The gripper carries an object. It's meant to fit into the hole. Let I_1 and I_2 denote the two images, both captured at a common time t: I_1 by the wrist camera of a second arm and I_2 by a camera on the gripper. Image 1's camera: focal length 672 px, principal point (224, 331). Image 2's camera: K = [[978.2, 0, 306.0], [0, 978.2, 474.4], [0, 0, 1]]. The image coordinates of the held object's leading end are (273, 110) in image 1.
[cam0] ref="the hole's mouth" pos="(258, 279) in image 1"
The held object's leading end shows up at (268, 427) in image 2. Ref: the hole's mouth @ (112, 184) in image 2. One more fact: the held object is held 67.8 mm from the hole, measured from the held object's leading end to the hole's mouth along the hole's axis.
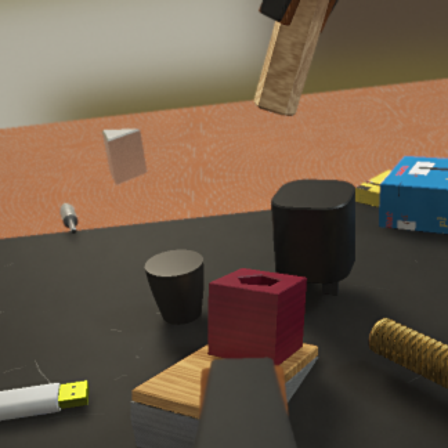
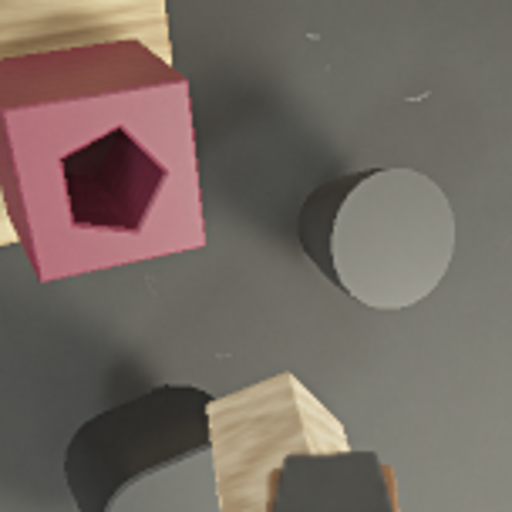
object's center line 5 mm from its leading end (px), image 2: (273, 451)
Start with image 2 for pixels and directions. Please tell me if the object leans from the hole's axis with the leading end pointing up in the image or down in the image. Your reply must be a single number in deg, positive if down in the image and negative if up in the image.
-2
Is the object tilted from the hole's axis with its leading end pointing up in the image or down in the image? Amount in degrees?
2 deg up
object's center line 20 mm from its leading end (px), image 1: (287, 59)
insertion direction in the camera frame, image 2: [-0.40, -0.55, 0.73]
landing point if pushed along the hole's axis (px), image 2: (127, 236)
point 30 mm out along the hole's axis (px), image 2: (163, 249)
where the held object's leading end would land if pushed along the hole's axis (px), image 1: (266, 274)
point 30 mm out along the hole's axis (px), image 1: (261, 208)
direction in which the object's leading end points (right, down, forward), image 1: [-0.26, 0.87, 0.41]
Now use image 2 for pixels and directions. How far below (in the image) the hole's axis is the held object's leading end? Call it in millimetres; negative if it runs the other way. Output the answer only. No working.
9.9
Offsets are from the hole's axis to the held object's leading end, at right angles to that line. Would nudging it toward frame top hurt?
No
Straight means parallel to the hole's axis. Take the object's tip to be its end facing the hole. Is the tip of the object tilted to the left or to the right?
The tip is tilted to the right.
